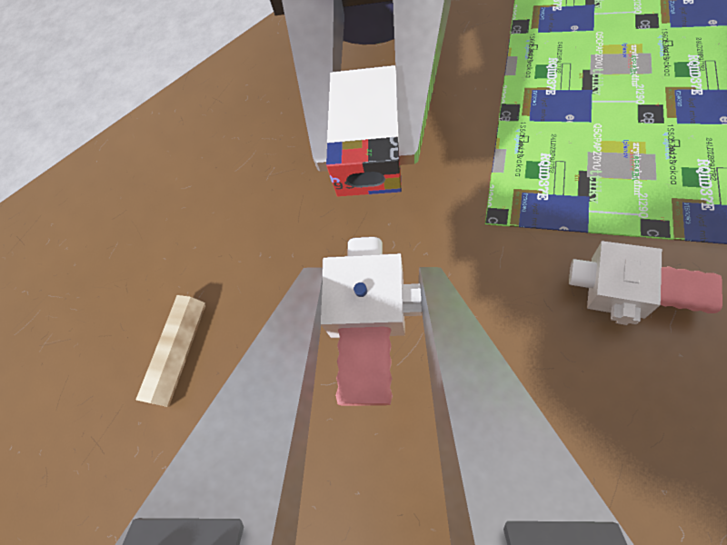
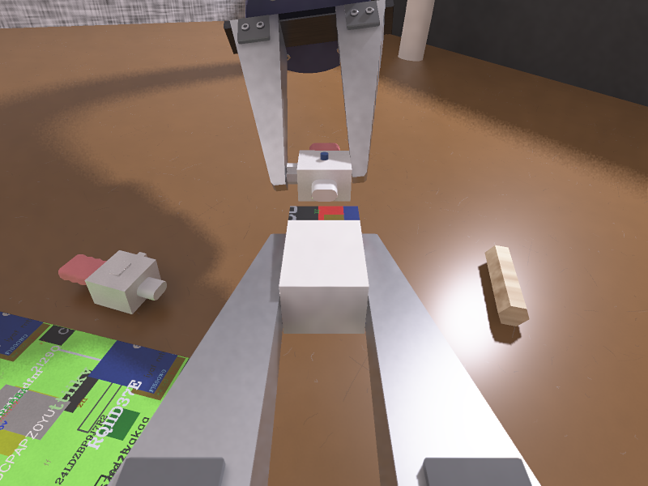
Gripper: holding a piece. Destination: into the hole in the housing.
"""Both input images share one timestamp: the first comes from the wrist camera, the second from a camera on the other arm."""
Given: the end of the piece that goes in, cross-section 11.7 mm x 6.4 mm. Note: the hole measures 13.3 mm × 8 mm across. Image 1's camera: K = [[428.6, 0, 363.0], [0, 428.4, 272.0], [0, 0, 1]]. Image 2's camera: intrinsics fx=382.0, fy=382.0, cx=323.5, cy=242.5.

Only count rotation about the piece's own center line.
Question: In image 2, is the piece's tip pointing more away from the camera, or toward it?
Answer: Toward
